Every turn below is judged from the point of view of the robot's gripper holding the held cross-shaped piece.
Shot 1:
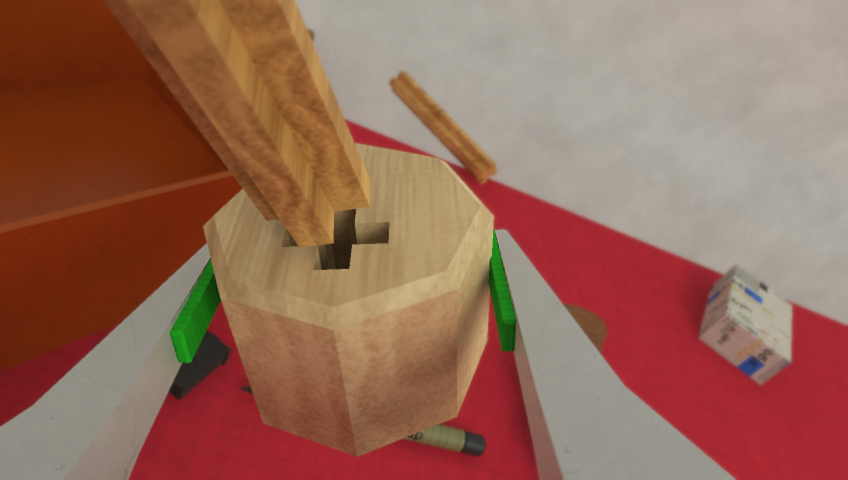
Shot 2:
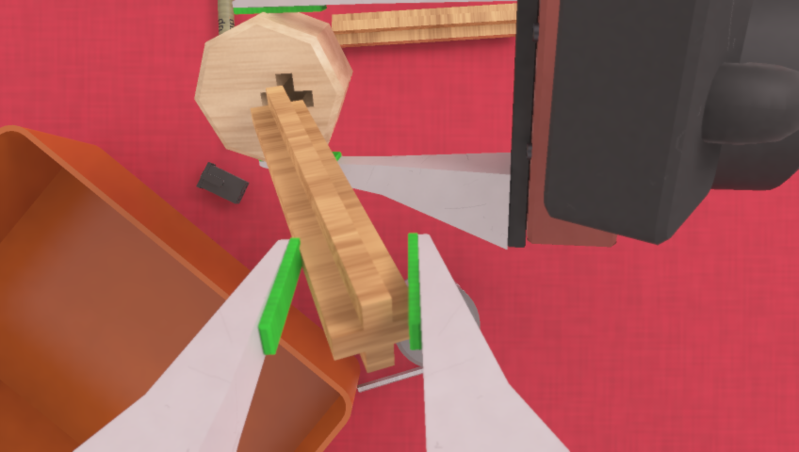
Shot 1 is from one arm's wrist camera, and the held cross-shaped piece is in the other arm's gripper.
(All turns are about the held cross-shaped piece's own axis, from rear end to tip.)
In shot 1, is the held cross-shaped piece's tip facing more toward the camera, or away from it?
Away
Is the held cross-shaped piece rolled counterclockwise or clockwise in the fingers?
Clockwise
